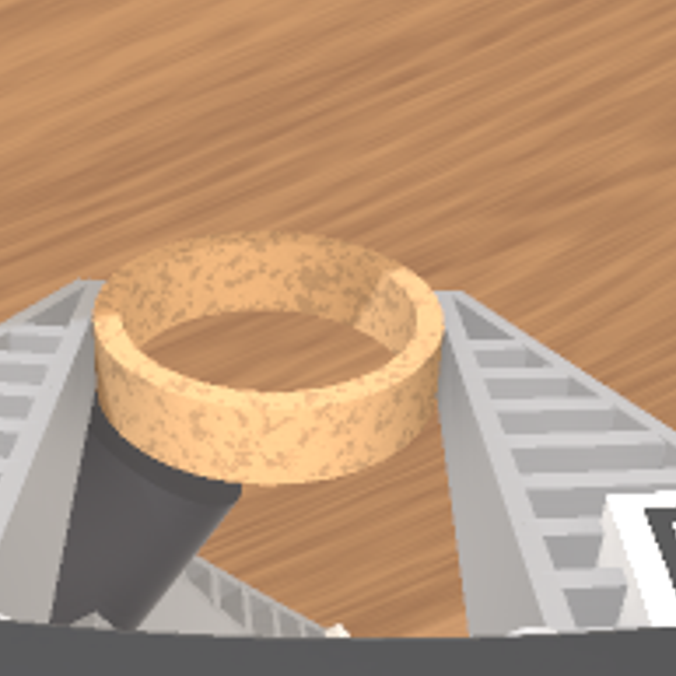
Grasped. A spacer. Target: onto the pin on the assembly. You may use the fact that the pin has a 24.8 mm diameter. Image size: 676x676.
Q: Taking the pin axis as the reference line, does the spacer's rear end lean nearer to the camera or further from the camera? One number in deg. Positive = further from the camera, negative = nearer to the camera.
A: -21
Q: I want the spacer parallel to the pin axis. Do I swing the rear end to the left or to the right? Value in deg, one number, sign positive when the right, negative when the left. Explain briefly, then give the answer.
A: Leading end at (266, 381)
10 mm back along its center line: (268, 310)
If it were straight, that would be at (313, 316)
The difference has a component of 40.0 px to the left
At about 8.48 px/mm, that's 40.0 / 8.48 = 4.7 mm
Its rear end leans asin(4.7 / 10) = 28° that way, so its leading end points to the right
Answer: 28
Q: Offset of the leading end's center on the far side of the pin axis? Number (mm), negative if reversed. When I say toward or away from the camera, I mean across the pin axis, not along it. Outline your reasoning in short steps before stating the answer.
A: Leading end at (266, 381), pin at (159, 439)
Gap along the axis ≈ 15.2 mm
Pushed straight on, it lands at (198, 474)
Its miss has a component of 5.6 px nearer to the camera
Scale that way ≈ 3.07 px/mm
Offset = 5.6 / 3.07 = 1.8 mm
Answer: -1.8
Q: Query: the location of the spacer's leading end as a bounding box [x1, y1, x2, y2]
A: [96, 298, 435, 486]
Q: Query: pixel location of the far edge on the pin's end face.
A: (181, 412)
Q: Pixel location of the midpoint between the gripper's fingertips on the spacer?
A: (268, 310)
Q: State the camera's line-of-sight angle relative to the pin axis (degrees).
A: 67
